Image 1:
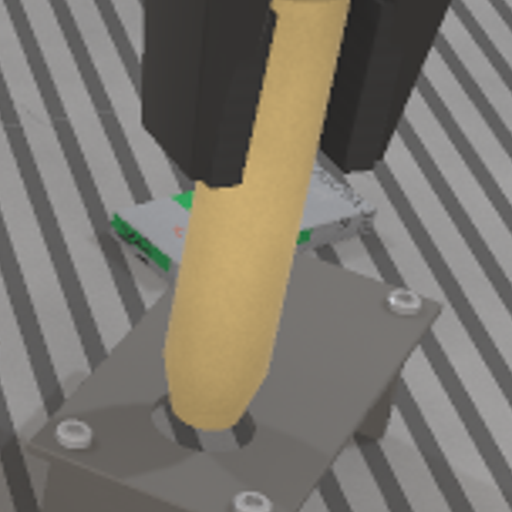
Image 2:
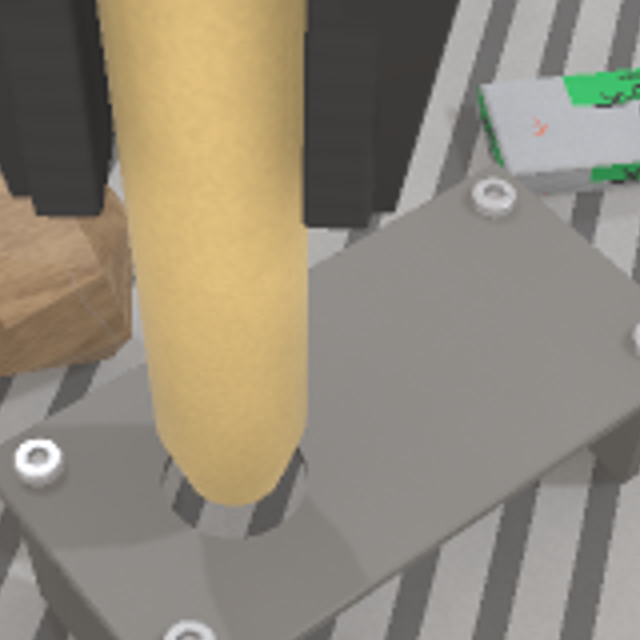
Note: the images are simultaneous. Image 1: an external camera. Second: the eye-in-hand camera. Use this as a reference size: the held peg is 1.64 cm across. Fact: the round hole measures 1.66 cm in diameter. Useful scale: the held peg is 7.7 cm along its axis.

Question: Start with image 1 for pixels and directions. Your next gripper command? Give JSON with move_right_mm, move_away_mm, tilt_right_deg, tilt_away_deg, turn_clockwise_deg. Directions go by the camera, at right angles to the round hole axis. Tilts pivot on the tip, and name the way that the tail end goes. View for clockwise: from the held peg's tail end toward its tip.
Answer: {"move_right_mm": 0.0, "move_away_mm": 0.0, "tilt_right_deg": 0, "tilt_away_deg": 0, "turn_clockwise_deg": 0}
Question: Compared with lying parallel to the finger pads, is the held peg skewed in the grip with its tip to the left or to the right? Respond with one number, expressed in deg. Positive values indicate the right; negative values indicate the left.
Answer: 1
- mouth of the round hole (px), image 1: (203, 420)
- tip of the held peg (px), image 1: (205, 409)
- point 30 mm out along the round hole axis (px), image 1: (236, 264)
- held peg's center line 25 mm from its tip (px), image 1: (232, 279)
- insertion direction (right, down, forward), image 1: [-0.07, 0.84, 0.54]
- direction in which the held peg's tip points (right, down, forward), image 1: [-0.07, 0.84, 0.55]
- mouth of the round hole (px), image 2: (235, 476)
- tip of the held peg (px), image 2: (234, 465)
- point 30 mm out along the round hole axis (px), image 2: (226, 303)
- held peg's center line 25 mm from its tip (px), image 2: (225, 322)
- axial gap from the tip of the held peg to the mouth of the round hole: 2.2 mm
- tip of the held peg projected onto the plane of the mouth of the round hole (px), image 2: (235, 476)
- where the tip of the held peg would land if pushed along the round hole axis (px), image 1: (203, 420)
